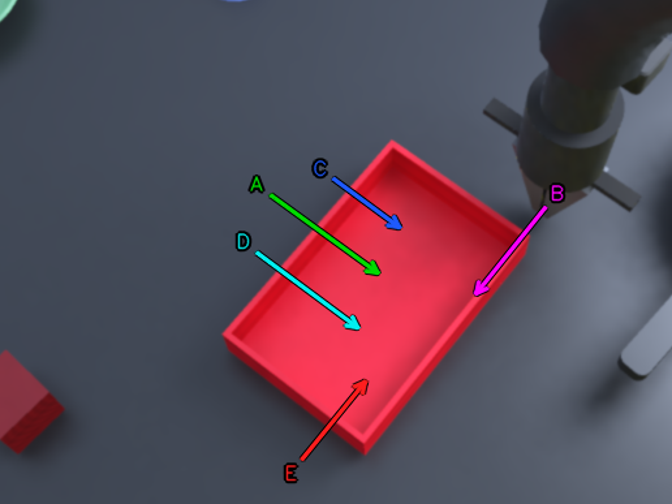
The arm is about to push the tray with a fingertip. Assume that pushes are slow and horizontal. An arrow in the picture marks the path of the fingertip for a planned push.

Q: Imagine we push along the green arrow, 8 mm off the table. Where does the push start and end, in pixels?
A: From (271, 195) to (377, 272)

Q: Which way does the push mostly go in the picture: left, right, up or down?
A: right

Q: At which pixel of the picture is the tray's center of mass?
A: (378, 296)

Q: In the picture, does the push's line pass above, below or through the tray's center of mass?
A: Above it

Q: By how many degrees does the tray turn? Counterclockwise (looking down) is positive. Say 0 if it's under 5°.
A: -6
